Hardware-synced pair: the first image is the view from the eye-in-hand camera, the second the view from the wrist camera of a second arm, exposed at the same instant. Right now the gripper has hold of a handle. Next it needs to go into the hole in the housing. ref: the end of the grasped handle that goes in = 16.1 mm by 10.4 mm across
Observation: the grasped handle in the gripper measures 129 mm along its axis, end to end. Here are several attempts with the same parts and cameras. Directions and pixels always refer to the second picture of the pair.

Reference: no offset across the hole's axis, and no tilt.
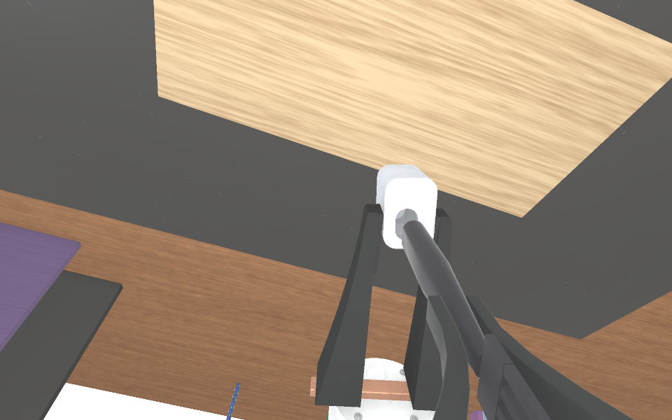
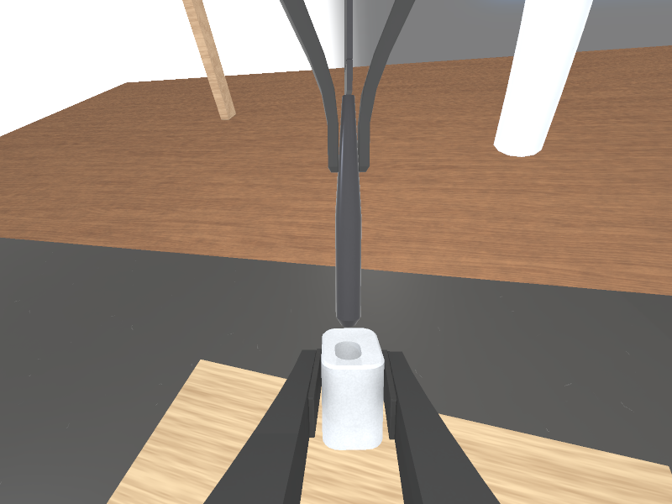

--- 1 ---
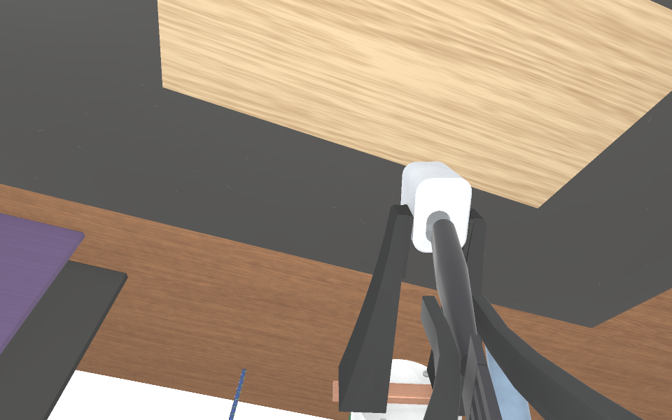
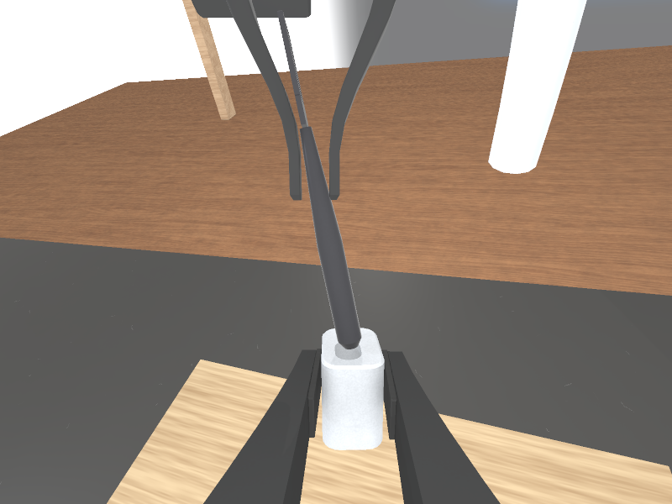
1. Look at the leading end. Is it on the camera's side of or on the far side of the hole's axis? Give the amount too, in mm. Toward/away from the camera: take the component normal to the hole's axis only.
1 mm to the camera's side

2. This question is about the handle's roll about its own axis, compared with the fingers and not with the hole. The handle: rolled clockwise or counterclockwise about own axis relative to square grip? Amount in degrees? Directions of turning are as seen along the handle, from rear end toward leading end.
0°

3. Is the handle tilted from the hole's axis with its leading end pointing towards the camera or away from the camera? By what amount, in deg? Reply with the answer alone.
1° towards

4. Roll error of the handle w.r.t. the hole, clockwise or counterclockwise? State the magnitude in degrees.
1° clockwise
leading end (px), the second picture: (351, 344)

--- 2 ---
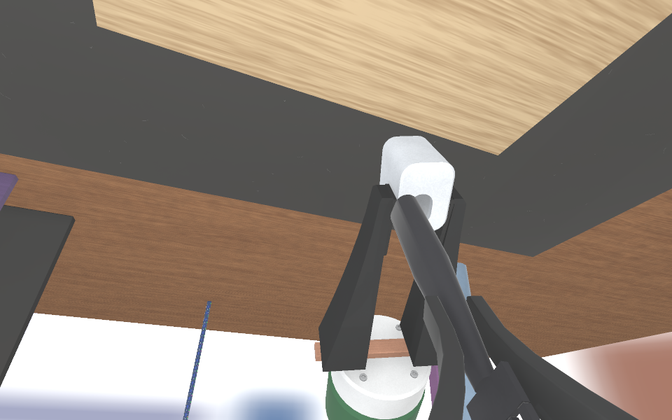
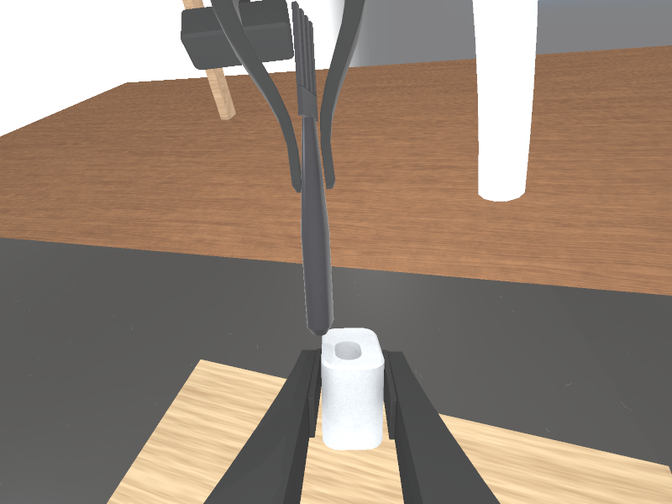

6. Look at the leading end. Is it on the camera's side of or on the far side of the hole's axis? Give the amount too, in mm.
6 mm to the far side

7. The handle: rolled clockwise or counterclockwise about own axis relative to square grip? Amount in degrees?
16° clockwise

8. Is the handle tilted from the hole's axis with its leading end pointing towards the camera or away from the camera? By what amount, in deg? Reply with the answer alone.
0°

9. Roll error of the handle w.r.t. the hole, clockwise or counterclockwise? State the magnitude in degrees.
16° clockwise
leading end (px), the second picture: (321, 331)

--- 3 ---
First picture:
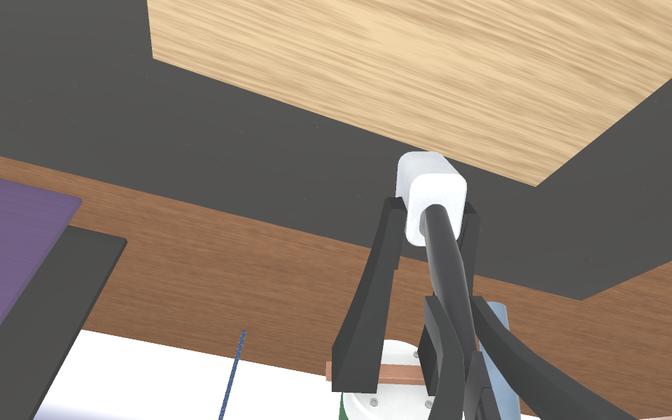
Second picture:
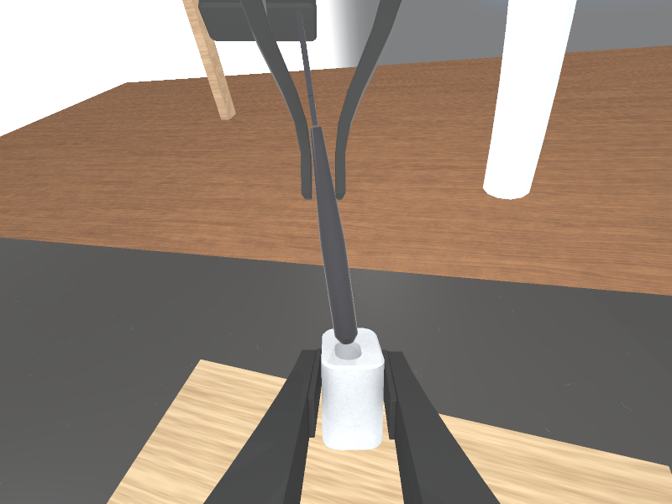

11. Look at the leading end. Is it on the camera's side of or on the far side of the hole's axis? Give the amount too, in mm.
5 mm to the far side

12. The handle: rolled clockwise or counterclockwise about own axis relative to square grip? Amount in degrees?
0°

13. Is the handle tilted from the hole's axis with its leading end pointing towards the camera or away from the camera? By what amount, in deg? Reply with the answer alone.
1° away

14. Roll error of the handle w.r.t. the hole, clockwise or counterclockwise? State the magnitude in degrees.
0°
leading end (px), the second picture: (347, 339)

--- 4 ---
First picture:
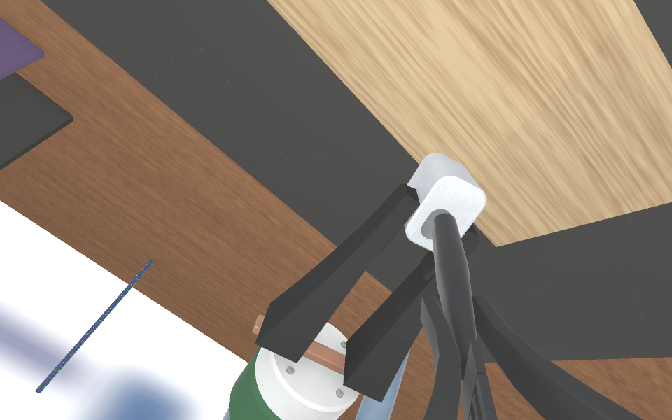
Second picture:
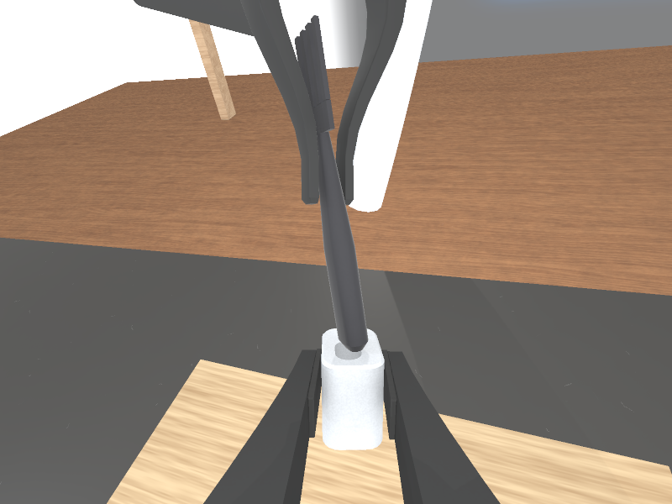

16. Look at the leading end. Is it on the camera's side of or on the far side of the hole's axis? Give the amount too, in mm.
1 mm to the far side

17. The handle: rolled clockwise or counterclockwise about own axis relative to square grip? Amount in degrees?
0°

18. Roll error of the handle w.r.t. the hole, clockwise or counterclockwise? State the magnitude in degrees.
27° counterclockwise
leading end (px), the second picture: (354, 347)

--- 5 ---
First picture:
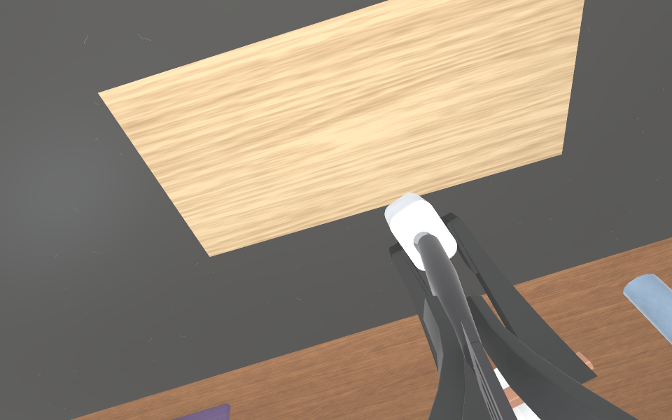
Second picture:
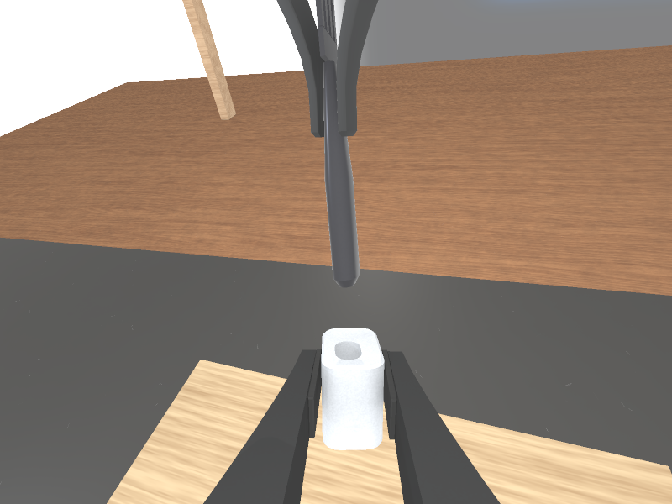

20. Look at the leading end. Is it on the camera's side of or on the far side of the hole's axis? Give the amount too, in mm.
7 mm to the far side

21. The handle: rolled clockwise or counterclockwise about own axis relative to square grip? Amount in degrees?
18° counterclockwise

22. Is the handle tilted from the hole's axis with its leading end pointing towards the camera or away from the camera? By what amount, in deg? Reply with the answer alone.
1° towards

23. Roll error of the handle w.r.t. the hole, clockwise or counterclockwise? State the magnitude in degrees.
18° clockwise
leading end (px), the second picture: (347, 284)
